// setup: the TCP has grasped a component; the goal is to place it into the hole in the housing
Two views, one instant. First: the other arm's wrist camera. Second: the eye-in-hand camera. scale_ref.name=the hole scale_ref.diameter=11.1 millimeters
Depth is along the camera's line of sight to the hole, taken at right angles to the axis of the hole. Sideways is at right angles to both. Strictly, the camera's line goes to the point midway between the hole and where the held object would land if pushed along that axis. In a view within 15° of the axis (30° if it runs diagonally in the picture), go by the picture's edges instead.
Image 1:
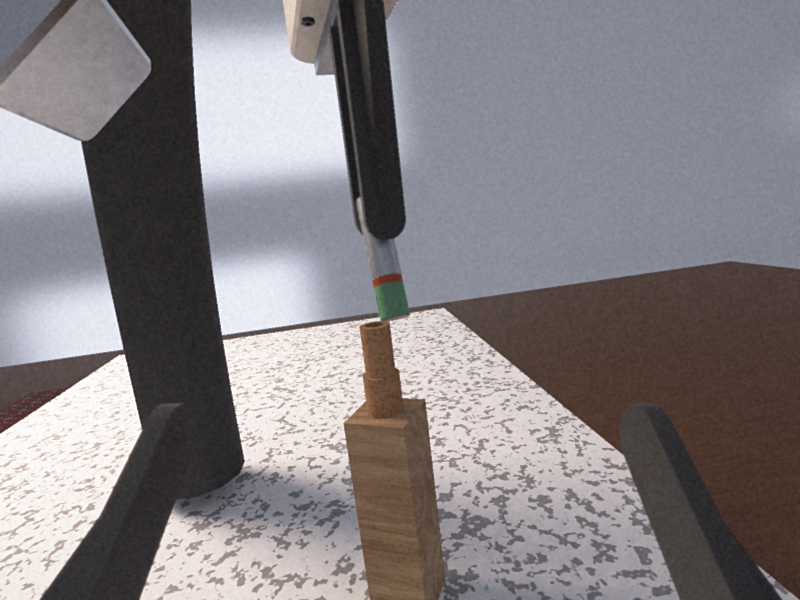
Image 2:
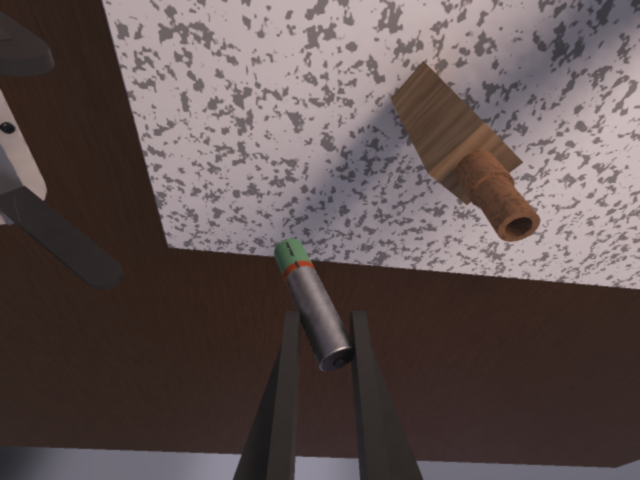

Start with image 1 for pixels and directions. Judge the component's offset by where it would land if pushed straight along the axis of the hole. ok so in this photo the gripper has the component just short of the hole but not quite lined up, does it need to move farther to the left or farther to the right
farther to the left
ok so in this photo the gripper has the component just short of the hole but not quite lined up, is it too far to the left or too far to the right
too far to the right
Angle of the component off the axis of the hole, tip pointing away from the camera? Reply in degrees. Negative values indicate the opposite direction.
-21
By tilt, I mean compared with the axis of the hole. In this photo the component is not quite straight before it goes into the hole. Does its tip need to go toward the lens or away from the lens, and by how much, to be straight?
Away from the lens, 21°
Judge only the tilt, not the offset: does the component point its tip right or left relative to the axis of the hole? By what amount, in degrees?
4° right
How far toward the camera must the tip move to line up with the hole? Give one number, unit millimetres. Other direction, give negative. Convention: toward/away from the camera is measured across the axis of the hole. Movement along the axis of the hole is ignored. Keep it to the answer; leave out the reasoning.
-98.2
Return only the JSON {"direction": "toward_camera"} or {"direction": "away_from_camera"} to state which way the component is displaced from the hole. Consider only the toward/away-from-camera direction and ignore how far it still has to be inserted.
{"direction": "toward_camera"}
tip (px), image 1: (395,318)
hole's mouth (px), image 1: (374,324)
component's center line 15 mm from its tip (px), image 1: (386,276)
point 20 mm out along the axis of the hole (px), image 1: (370,289)
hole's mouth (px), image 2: (518,227)
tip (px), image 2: (288,249)
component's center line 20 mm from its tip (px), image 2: (307,291)
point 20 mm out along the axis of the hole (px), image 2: (542,260)
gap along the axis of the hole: 25.7 mm
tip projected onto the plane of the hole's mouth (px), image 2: (292,206)
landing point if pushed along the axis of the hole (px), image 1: (403,389)
